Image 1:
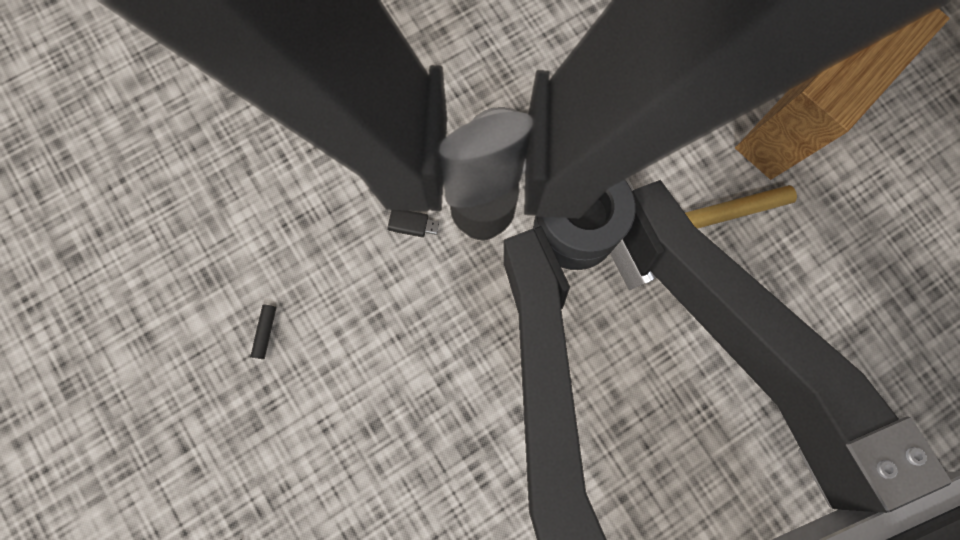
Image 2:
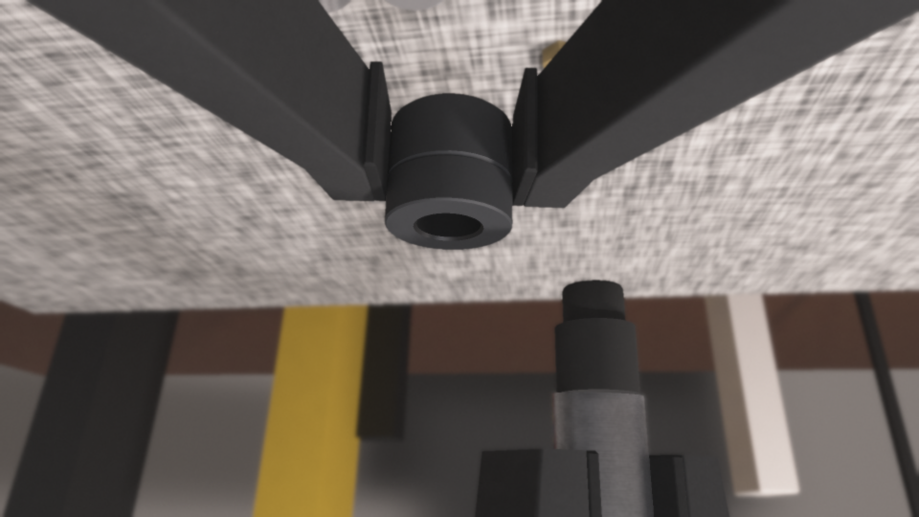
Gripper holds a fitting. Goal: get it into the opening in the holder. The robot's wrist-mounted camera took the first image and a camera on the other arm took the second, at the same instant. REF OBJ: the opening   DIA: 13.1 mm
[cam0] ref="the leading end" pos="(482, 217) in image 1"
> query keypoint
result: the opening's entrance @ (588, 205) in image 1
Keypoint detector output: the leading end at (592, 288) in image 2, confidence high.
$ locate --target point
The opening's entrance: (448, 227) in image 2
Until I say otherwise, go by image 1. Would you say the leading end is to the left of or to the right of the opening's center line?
Left

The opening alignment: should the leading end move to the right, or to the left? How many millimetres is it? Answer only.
25.7 mm right

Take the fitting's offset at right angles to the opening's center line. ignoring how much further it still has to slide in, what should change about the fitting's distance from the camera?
make it farther

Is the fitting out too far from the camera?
No
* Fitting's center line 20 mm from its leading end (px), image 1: (483, 189)
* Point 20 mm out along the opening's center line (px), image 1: (603, 178)
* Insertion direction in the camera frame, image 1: [-0.01, 0.23, 0.97]
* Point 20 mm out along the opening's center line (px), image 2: (445, 323)
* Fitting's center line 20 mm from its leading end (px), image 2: (597, 387)
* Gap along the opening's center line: 10.7 mm
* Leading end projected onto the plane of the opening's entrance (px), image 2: (589, 240)
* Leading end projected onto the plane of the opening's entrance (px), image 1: (481, 229)

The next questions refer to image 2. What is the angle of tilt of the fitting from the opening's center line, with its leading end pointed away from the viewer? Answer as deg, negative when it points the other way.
0

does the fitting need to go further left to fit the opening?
yes
